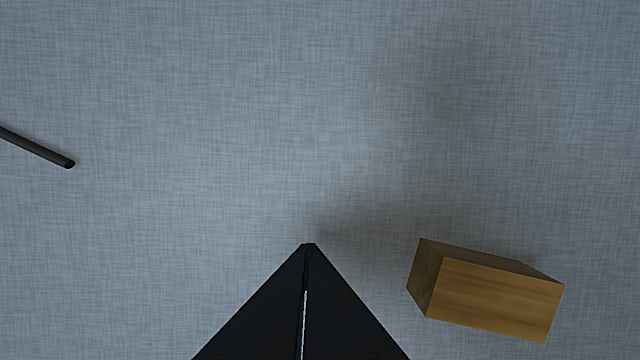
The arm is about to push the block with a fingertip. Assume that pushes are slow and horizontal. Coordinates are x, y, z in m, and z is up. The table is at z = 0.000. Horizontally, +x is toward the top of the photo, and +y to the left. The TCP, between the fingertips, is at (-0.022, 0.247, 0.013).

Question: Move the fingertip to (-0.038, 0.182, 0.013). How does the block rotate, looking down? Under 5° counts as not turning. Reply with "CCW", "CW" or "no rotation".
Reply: no rotation
